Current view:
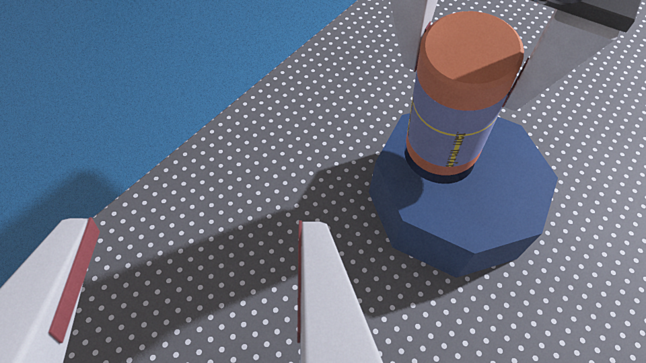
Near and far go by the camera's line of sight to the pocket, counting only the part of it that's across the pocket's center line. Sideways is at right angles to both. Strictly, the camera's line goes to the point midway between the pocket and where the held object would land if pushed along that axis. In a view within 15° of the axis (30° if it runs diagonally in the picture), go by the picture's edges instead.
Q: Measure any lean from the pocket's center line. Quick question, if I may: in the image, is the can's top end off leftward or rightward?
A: It is off 3° leftward.
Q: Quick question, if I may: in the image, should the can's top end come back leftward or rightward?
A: It should come back 3° rightward.
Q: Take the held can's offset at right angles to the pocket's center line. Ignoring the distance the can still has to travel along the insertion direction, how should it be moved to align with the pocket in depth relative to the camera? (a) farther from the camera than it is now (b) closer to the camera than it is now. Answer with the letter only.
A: a
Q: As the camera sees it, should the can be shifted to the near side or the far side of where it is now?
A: the far side
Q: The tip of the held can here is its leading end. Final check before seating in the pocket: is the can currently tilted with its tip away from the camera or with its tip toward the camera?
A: It is tilted with its tip 10° away from the camera.
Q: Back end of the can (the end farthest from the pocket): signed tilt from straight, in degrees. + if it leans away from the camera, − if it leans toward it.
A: -10°
